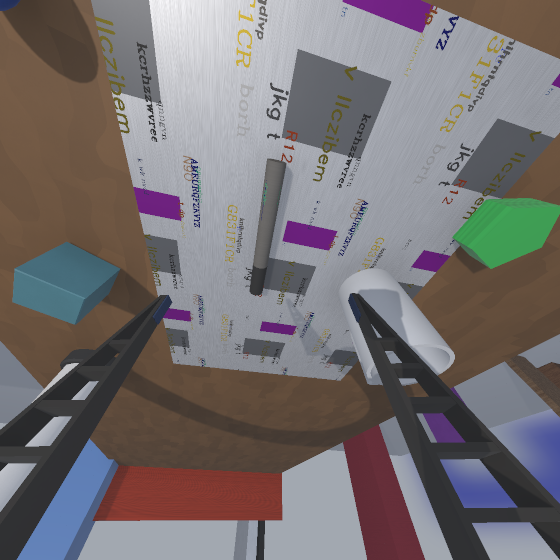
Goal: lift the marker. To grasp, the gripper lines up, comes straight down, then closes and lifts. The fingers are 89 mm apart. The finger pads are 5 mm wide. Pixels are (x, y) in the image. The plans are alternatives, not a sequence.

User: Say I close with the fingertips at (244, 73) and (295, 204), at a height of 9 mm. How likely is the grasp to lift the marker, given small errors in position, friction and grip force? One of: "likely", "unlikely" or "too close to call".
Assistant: unlikely

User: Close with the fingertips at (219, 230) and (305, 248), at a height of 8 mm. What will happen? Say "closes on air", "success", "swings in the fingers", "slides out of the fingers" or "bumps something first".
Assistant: success

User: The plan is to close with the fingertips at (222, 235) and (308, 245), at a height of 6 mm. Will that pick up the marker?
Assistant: Yes

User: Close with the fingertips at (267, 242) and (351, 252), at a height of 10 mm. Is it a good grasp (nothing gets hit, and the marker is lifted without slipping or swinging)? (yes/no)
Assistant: no

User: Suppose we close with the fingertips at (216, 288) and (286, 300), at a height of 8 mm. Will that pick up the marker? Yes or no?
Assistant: No

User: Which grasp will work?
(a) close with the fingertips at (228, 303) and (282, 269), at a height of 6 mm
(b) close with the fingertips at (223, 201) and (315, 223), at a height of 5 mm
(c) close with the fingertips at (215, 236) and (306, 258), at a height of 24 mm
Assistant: (b)
